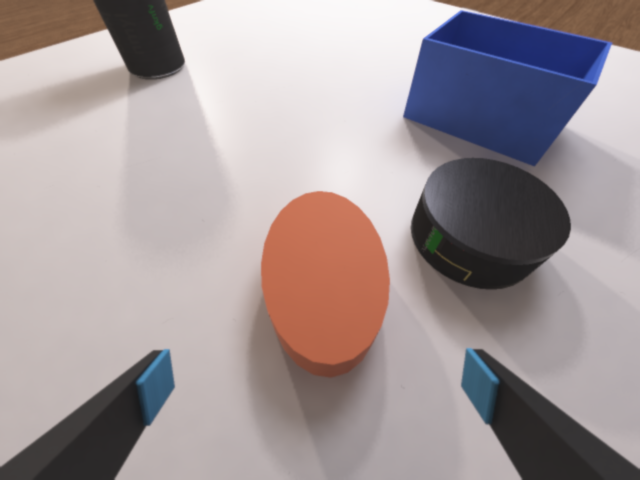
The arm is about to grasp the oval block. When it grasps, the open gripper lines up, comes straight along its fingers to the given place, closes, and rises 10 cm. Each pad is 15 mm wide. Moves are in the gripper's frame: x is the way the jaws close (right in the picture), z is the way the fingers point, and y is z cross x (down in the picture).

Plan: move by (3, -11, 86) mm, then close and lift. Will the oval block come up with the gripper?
Yes.
